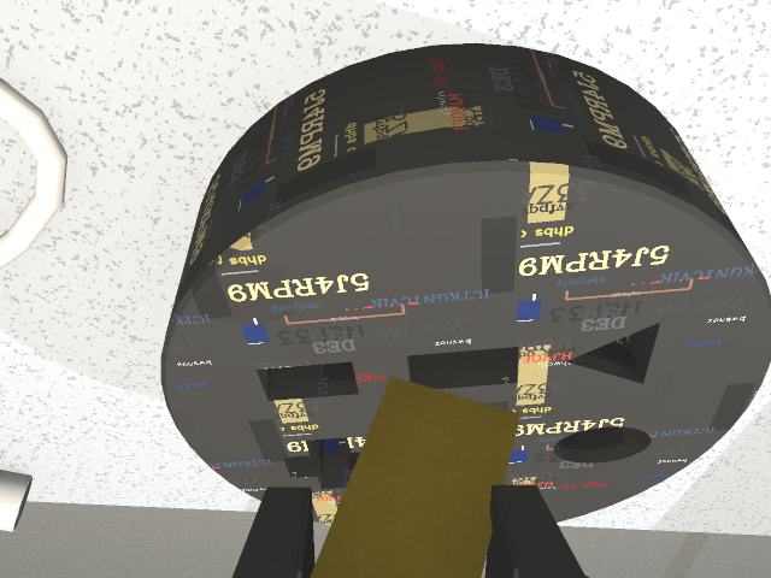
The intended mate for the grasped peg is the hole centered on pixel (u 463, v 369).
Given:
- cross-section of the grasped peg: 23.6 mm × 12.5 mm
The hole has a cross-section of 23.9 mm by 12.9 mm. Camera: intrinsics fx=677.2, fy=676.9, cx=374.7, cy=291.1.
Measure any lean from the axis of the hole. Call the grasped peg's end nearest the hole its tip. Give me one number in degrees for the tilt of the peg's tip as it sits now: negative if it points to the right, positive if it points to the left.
-21°

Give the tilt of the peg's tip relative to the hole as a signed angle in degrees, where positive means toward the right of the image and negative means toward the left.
+21°

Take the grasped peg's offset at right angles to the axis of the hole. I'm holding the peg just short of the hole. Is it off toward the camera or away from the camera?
It's off toward the camera.

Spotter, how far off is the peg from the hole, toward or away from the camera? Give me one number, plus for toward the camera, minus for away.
+15.8 mm

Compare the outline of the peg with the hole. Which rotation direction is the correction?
Counterclockwise

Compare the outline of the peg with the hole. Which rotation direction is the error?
Clockwise

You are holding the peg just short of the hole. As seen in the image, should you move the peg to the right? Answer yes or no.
Yes

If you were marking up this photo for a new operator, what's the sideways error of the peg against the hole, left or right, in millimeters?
Left, 3.3 mm
